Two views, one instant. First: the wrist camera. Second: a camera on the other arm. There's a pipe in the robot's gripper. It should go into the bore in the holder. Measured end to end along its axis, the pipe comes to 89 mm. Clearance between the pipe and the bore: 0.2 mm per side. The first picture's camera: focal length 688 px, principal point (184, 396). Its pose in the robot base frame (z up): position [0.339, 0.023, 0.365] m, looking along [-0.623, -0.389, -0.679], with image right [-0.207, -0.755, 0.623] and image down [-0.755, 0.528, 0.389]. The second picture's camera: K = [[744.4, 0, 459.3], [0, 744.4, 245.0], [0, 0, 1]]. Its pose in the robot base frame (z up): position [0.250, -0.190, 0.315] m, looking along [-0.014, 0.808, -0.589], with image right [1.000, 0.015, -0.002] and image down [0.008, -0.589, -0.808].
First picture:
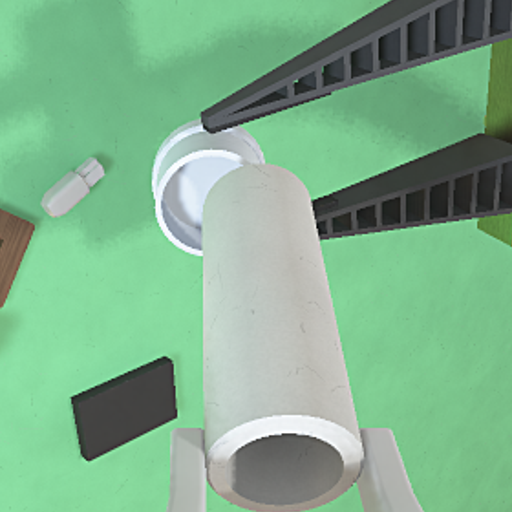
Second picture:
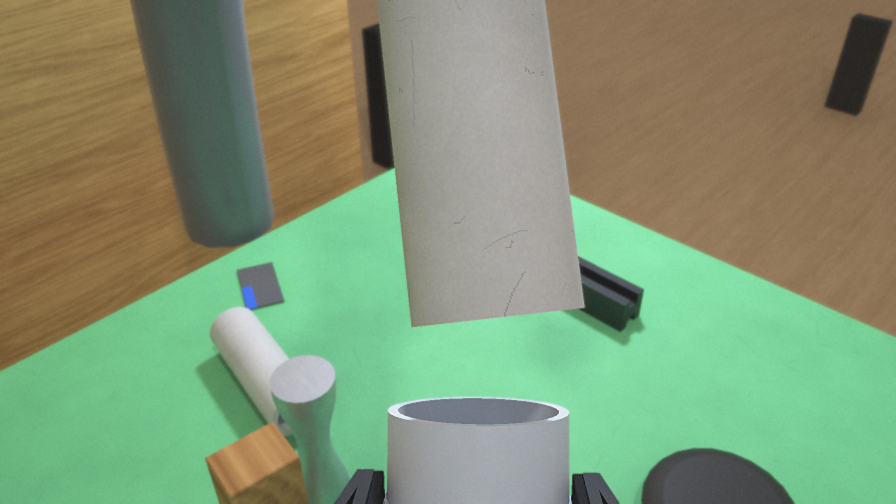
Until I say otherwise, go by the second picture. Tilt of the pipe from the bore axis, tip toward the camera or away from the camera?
toward
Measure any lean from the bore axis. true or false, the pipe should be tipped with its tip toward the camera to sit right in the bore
false
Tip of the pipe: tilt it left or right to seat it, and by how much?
Left by 7.0°
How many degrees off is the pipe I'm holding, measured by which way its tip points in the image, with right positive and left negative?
7.0°
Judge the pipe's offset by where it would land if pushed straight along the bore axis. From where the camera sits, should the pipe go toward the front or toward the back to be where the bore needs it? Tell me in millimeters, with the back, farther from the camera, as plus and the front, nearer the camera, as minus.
+12.7 mm
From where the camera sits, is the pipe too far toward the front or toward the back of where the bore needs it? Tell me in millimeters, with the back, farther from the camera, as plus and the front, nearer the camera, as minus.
-12.7 mm
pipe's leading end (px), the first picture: (256, 214)
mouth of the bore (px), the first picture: (211, 205)
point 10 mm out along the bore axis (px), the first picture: (212, 220)
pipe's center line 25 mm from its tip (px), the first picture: (262, 268)
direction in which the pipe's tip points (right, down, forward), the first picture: [0.01, -0.73, 0.68]
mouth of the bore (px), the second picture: (478, 409)
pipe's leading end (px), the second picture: (497, 317)
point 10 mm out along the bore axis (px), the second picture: (478, 356)
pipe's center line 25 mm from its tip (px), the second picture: (480, 176)
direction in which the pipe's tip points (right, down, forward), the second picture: [0.11, 0.99, -0.10]
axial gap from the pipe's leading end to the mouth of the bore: 17.9 mm
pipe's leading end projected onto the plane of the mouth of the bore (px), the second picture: (496, 421)
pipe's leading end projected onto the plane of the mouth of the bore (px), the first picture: (251, 187)
